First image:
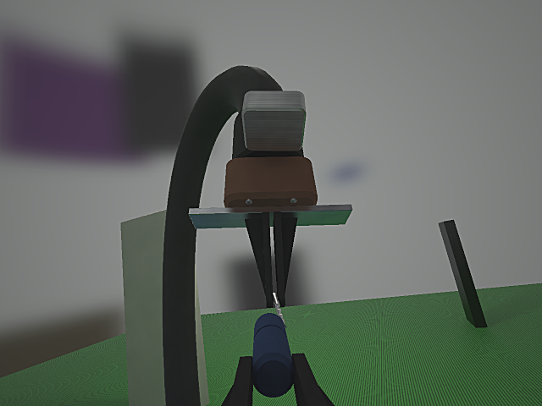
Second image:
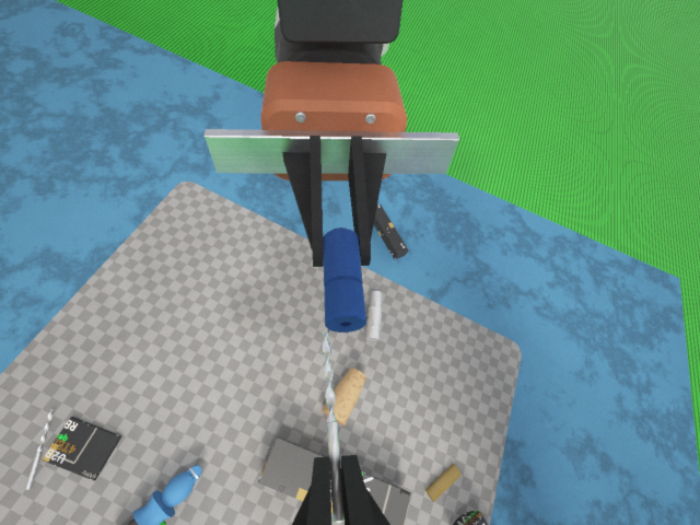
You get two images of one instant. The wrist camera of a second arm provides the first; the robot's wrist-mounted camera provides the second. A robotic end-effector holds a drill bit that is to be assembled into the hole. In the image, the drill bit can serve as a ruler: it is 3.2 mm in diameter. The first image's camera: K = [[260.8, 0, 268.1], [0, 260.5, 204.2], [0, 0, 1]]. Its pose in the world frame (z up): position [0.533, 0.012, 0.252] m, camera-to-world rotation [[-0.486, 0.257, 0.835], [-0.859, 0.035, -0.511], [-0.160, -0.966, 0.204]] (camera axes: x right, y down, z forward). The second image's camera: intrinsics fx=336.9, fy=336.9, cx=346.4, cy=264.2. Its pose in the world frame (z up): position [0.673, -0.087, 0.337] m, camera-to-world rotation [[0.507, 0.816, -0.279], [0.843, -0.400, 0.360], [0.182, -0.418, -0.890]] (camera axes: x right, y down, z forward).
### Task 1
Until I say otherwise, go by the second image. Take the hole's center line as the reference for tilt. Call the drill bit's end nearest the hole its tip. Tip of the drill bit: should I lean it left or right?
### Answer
Right.
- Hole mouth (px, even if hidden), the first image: (269, 328)
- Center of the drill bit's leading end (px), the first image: (283, 326)
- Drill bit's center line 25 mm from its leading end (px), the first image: (278, 309)
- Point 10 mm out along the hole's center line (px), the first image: (268, 320)
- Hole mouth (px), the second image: (345, 324)
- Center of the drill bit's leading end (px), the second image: (325, 330)
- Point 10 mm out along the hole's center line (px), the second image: (347, 351)
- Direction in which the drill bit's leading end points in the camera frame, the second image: [-0.10, -0.83, 0.55]
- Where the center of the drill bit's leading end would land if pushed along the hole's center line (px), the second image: (325, 325)
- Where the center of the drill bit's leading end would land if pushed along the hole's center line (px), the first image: (284, 327)
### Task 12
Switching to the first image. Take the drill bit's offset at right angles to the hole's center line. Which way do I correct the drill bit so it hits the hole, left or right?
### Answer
left
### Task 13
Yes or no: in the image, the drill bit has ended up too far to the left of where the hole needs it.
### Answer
No
